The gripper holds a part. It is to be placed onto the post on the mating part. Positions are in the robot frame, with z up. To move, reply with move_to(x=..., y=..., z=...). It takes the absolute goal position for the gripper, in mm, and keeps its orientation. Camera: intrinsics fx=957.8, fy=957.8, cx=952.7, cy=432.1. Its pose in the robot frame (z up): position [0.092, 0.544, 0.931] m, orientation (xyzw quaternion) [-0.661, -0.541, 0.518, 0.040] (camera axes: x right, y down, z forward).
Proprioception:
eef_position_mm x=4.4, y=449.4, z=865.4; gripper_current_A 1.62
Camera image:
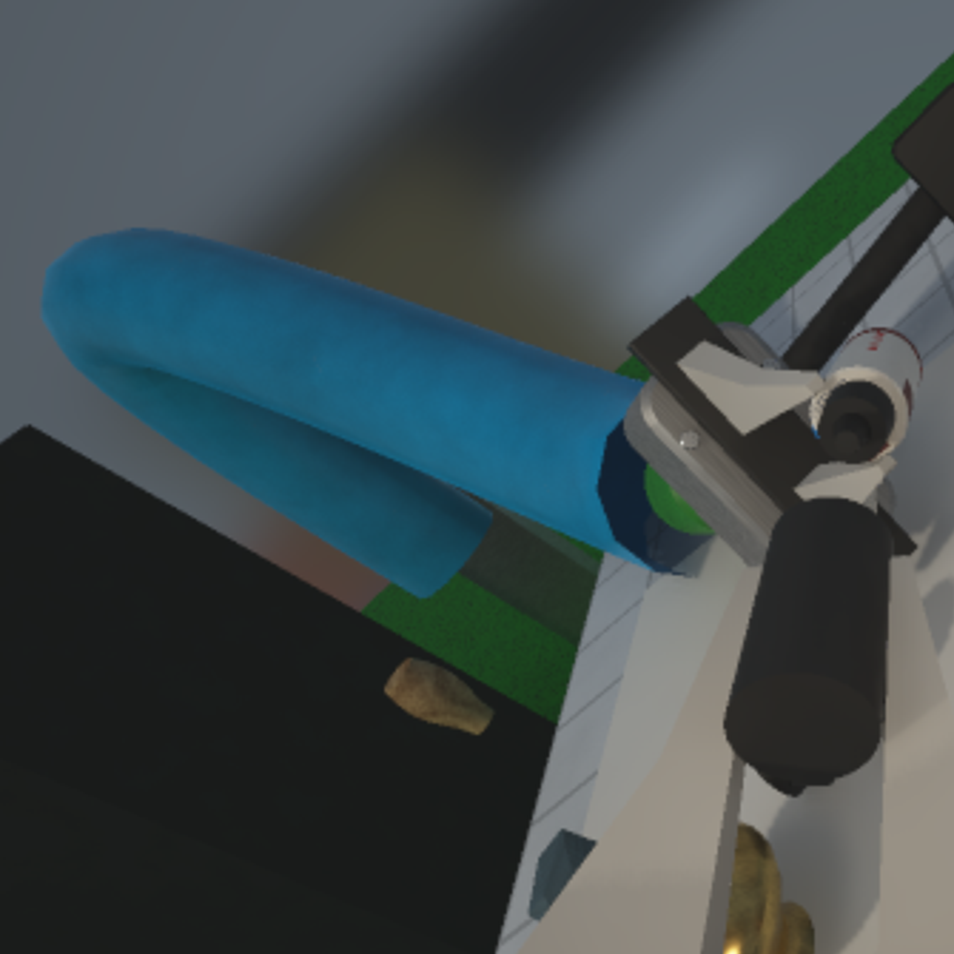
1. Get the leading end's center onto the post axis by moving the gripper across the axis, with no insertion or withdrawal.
move_to(x=1.1, y=452.5, z=871.9)
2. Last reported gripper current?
1.62 A
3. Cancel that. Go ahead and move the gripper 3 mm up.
move_to(x=4.4, y=449.4, z=868.4)
